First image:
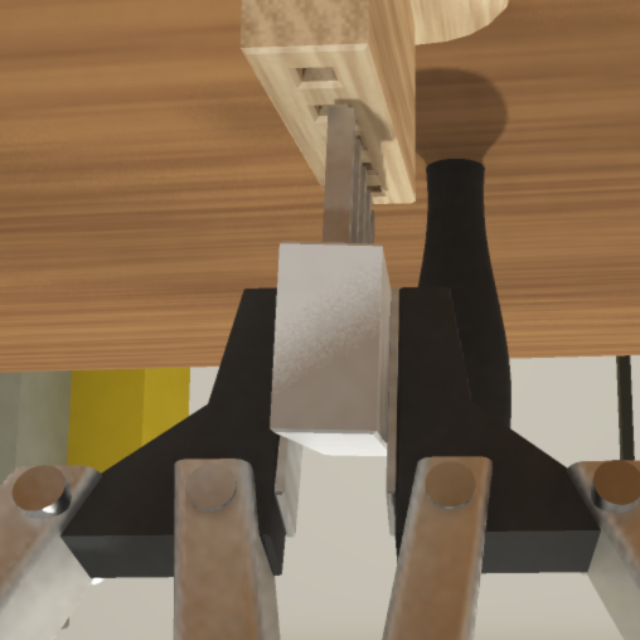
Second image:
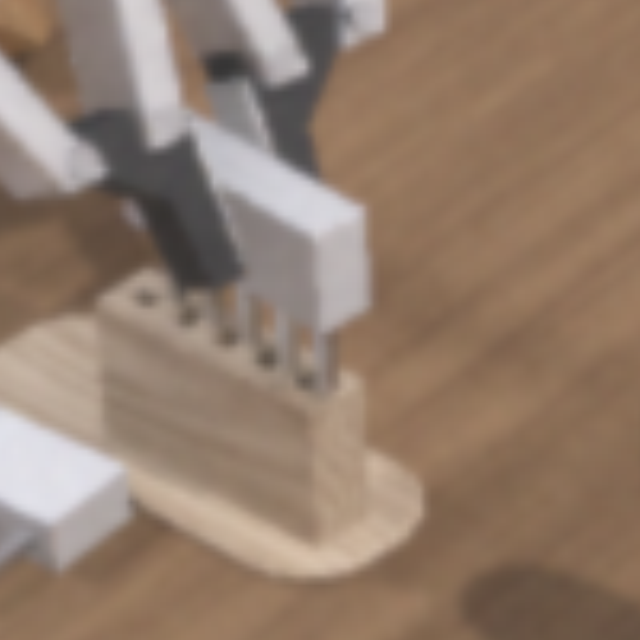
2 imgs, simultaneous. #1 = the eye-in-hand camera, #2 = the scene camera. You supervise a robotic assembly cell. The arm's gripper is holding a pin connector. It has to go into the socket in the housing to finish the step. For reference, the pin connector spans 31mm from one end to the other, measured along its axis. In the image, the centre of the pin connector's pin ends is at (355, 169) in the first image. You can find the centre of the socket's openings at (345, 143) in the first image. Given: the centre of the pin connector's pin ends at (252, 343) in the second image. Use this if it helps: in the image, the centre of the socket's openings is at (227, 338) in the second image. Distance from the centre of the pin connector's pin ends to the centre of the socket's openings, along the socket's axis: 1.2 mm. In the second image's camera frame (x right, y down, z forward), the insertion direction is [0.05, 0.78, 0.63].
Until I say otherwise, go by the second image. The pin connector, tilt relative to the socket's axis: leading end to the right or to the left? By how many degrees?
Right, 1 degree

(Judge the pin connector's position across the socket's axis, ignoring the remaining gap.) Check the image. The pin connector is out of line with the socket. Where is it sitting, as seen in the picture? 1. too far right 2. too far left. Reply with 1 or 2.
1

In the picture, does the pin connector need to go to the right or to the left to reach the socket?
It needs to go to the left.

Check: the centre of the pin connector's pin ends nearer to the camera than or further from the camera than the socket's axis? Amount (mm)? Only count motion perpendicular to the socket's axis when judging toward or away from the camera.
Nearer, 3.3 mm

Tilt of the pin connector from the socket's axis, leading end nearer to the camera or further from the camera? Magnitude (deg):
Further, 1 degree

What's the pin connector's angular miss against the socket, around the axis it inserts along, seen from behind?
4 degrees clockwise
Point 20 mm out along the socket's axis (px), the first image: (343, 328)
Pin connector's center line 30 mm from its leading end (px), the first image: (344, 441)
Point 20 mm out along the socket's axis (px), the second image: (219, 221)
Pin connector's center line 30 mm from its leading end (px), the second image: (238, 167)
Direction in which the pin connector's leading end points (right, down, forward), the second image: [0.07, 0.76, 0.64]
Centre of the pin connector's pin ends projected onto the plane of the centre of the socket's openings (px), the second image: (253, 349)
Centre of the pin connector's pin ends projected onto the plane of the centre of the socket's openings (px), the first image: (355, 159)
